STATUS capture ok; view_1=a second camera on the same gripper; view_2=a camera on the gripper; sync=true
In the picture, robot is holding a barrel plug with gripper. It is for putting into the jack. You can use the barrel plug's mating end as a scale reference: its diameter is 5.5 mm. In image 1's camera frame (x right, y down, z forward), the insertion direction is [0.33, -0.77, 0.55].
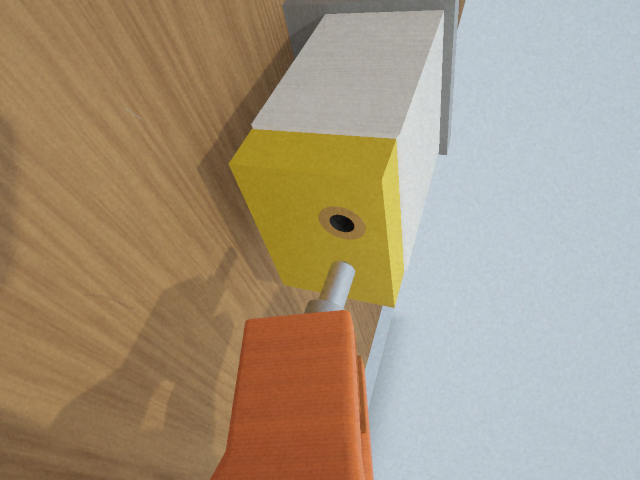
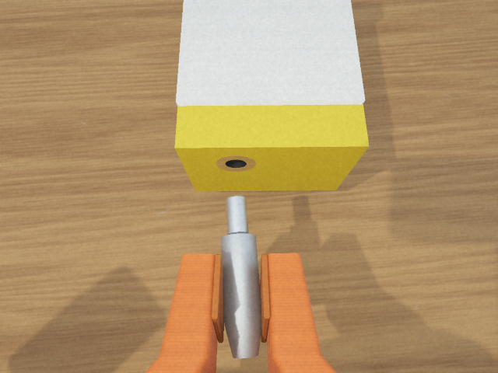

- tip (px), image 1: (344, 265)
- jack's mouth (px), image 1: (341, 223)
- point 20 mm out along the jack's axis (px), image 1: (313, 295)
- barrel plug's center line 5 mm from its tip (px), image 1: (337, 285)
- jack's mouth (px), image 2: (235, 163)
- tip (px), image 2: (235, 196)
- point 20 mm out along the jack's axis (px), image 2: (235, 231)
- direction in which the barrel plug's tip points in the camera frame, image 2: [-0.07, -0.94, 0.33]
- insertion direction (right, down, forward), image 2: [-0.01, -0.94, 0.33]
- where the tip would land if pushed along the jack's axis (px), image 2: (236, 158)
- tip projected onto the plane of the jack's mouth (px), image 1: (358, 226)
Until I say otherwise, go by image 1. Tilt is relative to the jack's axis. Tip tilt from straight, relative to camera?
3° toward the camera.
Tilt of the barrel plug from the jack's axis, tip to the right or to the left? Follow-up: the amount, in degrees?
left, 1°
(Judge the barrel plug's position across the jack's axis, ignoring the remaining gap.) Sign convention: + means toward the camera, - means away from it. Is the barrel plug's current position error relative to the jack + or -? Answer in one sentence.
The error is +.
